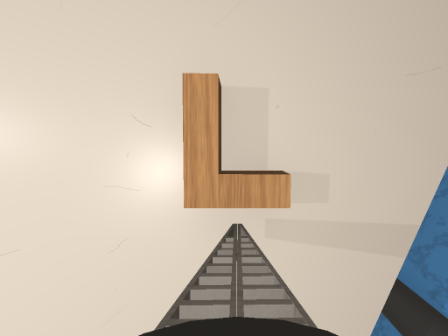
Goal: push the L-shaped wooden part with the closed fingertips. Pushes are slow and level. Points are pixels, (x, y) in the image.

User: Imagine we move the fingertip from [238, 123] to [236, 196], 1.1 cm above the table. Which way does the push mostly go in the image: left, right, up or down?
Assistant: down

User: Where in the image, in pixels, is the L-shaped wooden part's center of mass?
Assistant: [221, 159]

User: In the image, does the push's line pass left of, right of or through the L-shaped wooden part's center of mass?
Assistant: Right of it

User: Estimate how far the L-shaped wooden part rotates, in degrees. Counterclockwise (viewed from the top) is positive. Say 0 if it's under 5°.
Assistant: -10
